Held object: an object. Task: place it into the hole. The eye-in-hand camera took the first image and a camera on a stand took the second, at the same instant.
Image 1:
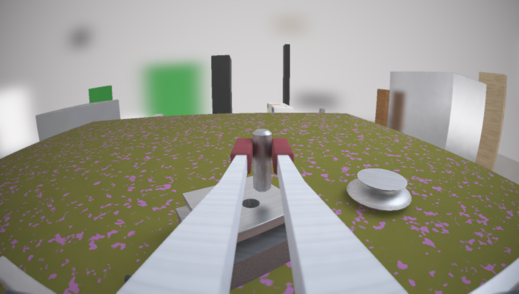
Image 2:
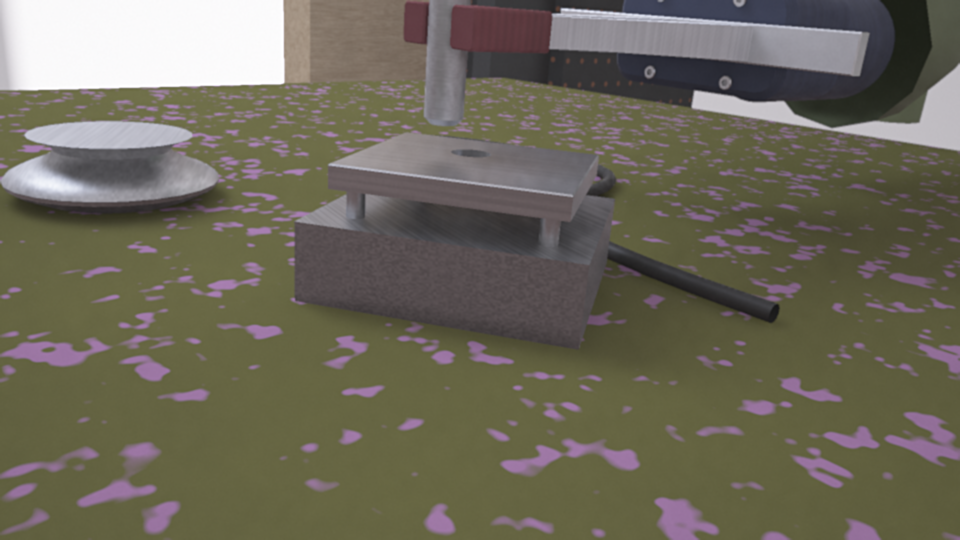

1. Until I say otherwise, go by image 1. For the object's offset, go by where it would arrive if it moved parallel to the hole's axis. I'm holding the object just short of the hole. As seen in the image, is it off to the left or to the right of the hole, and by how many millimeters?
To the right, 7 mm
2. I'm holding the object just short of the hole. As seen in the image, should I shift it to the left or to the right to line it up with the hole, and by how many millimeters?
To the left, 7 mm
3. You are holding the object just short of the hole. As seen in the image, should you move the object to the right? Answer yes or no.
No
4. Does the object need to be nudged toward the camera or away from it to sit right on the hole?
Toward it
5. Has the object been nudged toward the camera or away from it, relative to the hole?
Away from it
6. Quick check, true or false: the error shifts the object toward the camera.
False
